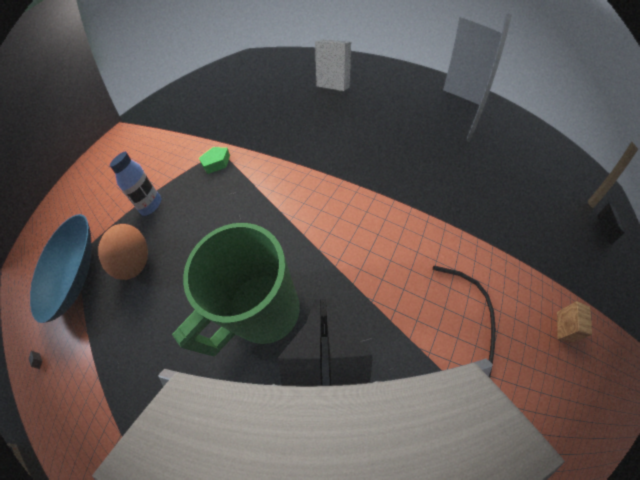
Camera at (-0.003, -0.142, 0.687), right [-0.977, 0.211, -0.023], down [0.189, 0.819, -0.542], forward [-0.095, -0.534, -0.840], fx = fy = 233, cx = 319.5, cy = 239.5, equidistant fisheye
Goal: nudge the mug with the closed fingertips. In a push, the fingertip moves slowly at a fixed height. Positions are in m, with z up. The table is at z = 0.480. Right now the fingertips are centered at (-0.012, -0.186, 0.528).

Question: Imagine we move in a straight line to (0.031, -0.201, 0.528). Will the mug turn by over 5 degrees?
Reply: No

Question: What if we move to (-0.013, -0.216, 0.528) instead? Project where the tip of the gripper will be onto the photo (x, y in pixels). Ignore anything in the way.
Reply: (315, 271)
